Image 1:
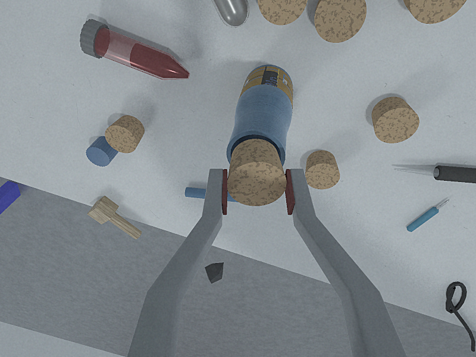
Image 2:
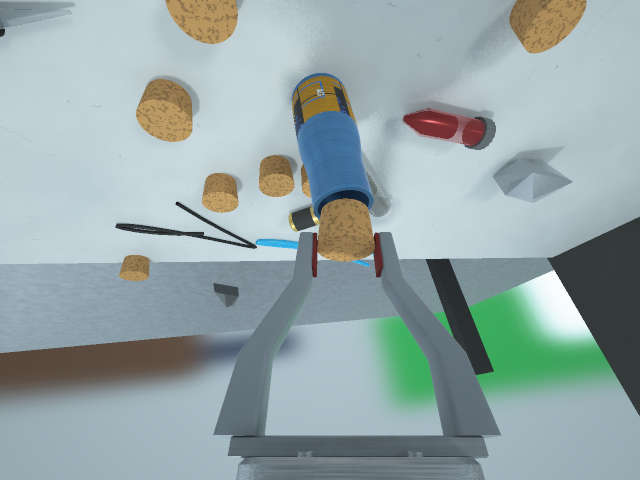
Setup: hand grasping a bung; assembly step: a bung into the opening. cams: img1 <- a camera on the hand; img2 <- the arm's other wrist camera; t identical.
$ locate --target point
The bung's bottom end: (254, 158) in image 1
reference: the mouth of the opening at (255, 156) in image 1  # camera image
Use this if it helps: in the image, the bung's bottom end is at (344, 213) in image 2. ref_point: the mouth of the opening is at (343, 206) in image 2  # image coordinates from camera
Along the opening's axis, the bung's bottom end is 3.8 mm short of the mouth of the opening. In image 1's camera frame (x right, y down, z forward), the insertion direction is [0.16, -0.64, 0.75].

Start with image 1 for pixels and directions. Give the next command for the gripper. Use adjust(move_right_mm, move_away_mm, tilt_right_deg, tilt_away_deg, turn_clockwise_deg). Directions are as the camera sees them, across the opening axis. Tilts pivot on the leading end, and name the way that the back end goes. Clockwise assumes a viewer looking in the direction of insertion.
adjust(0.2, 1.1, -9, 1, 0)
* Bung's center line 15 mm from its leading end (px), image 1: (255, 174)
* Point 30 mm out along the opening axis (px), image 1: (249, 189)
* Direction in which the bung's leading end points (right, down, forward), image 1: [0.00, -0.66, 0.75]
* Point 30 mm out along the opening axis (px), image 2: (353, 251)
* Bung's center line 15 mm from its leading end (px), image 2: (345, 235)
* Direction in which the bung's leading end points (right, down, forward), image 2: [0.00, -0.88, 0.48]
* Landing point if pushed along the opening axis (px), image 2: (343, 207)
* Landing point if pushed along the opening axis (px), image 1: (255, 154)

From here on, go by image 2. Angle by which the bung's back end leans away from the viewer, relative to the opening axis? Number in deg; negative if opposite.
-2

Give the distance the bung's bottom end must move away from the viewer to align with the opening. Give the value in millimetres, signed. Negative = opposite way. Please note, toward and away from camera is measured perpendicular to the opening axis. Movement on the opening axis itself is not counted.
-1.1
